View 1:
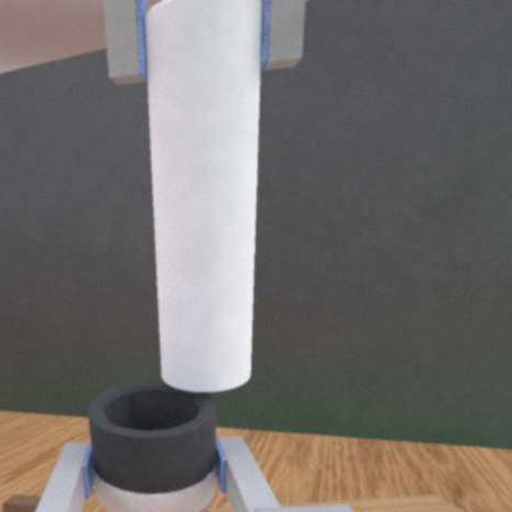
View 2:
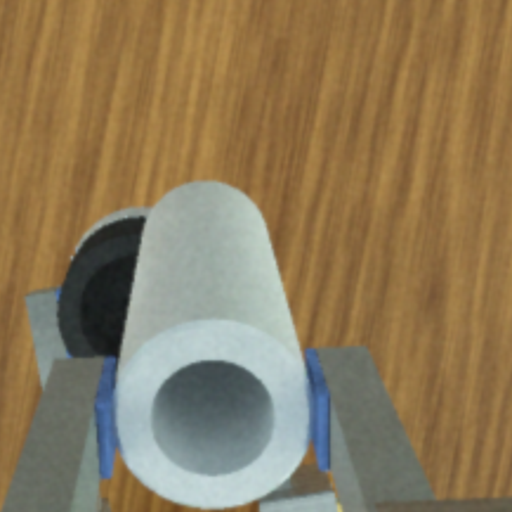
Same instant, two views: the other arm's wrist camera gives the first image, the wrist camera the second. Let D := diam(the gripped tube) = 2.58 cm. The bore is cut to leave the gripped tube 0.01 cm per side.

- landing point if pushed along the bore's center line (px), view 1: [205, 382]
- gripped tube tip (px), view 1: [205, 373]
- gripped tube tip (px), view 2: [205, 242]
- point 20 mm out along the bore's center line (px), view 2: [136, 348]
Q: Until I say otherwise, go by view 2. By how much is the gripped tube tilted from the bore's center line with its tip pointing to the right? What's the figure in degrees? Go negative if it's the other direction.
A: 0.8
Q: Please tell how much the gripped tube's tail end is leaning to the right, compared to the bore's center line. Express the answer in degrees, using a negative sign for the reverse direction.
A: -0.8
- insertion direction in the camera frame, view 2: [-0.01, -0.26, 0.96]
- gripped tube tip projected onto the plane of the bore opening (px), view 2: [204, 239]
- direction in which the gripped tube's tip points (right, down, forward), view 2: [0.01, -0.26, 0.96]
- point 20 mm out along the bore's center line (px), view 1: [148, 335]
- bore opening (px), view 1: [151, 405]
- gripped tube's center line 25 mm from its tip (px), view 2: [206, 277]
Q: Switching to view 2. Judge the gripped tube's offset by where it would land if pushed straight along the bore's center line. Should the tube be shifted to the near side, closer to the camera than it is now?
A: No
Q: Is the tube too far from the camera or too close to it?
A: Too close to the camera, by 16.8 mm.
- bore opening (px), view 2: [139, 315]
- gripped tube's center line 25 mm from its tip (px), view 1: [204, 289]
